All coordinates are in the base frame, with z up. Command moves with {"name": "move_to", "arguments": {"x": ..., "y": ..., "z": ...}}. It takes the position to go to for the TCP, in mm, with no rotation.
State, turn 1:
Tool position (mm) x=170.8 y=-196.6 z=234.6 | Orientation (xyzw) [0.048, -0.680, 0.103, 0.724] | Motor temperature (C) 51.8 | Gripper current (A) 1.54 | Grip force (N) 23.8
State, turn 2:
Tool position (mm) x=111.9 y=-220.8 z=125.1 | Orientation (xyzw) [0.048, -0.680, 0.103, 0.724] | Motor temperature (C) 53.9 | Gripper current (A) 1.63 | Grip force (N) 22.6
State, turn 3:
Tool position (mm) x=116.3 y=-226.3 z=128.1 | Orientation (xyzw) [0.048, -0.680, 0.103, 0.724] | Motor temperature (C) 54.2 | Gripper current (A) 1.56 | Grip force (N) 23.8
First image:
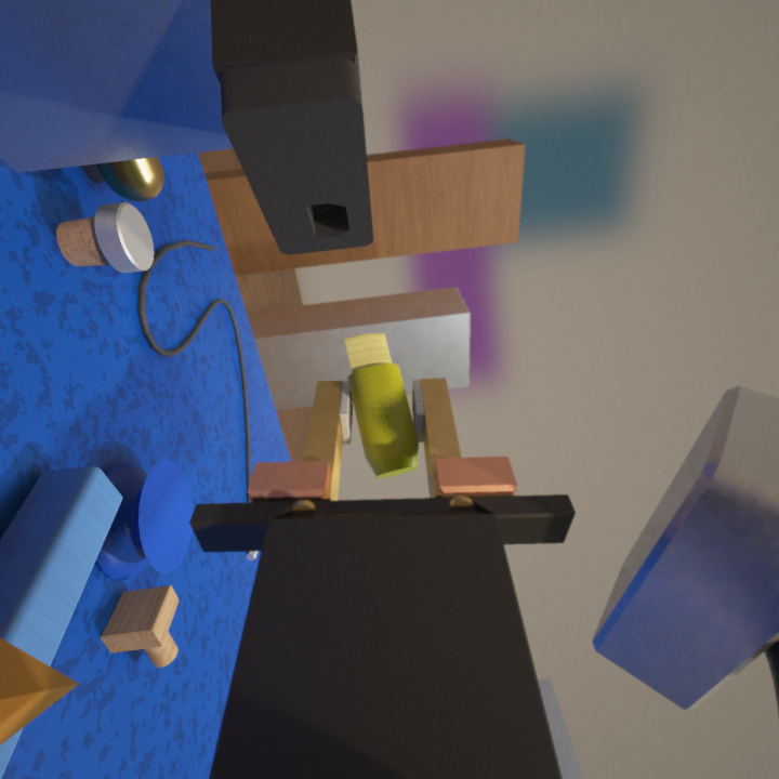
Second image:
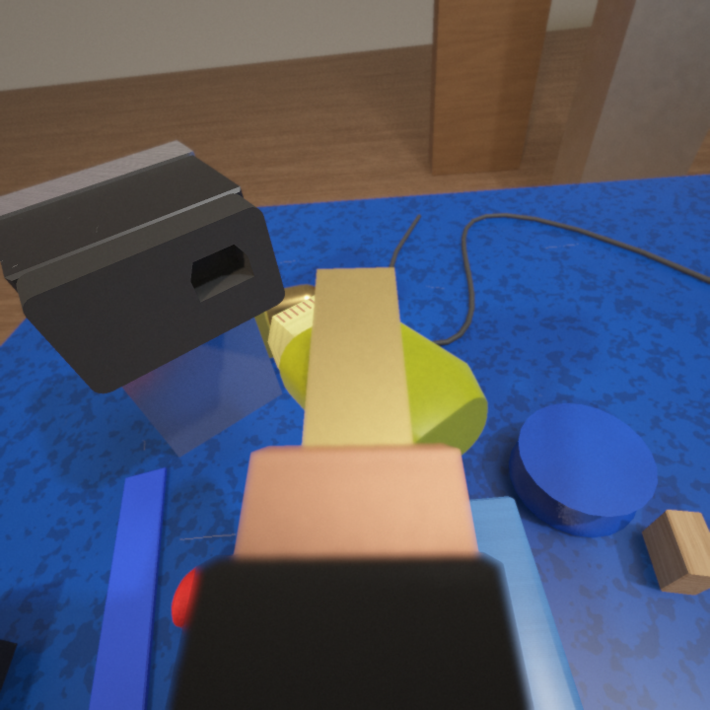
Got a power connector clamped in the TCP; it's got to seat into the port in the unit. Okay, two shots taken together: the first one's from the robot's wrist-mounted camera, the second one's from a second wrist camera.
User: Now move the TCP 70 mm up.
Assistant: {"name": "move_to", "arguments": {"x": 116.3, "y": -226.3, "z": 198.1}}

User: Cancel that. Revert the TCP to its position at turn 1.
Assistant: {"name": "move_to", "arguments": {"x": 170.8, "y": -196.6, "z": 234.6}}
